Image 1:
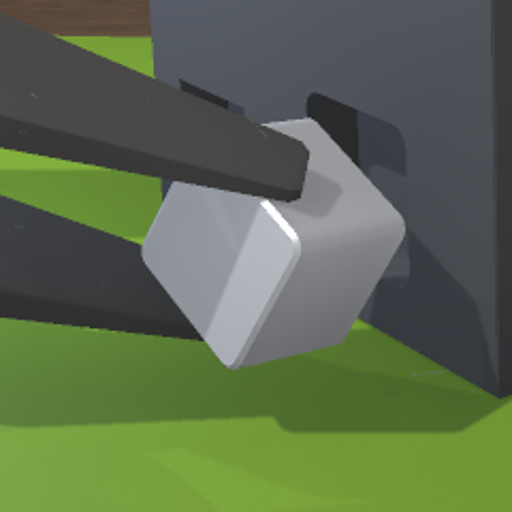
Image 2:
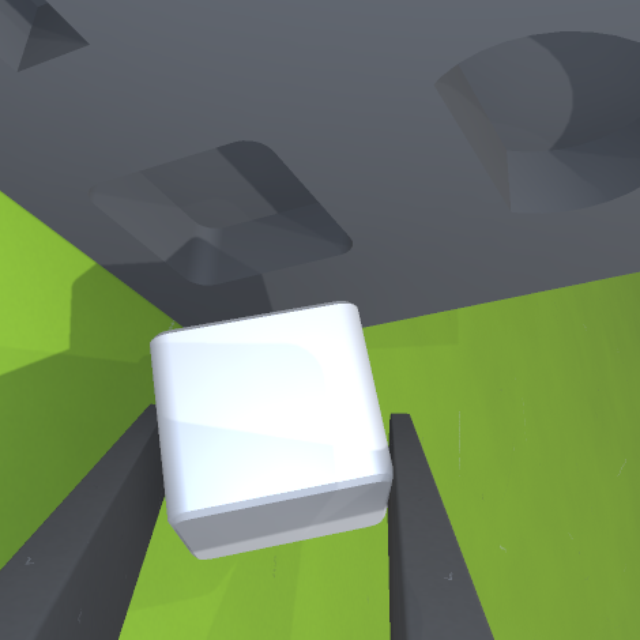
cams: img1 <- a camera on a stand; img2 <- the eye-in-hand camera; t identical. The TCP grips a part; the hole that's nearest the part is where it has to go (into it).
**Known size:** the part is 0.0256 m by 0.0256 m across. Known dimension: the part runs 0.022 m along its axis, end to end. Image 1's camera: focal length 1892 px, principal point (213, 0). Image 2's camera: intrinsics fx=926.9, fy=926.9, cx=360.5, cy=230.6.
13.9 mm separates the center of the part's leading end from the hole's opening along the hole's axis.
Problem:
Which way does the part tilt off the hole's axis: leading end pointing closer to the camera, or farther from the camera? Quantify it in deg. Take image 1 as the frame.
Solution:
14° farther

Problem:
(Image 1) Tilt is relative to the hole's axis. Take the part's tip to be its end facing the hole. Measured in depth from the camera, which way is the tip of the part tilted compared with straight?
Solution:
Away from the camera

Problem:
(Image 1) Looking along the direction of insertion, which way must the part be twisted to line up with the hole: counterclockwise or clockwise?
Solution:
counterclockwise

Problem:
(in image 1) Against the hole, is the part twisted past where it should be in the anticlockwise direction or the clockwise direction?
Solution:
clockwise

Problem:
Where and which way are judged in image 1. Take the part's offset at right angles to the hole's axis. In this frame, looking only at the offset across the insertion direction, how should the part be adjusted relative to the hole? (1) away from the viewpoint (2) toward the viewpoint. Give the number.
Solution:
1

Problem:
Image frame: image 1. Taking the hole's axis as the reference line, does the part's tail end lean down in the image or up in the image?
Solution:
Up

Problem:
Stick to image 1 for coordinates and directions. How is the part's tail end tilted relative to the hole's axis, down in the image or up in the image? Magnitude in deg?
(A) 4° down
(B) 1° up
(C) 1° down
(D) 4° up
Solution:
D
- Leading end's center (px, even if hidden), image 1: (324, 230)
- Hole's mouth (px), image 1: (356, 188)
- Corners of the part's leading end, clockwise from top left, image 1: (310, 117), (408, 225), (339, 344), (247, 234)
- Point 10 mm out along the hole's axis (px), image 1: (304, 203)
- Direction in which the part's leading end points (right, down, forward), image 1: [0.74, -0.05, 0.67]
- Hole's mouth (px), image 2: (224, 221)
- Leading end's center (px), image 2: (259, 352)
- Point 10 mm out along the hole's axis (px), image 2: (215, 286)
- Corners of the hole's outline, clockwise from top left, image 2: (76, 190), (258, 134), (361, 250), (198, 288)
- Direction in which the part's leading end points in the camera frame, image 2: [-0.20, -0.86, 0.47]
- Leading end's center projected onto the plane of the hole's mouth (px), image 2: (268, 262)
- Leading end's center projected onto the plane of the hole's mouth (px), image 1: (399, 208)

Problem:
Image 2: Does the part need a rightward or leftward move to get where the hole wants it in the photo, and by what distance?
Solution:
Leftward, 6.6 mm
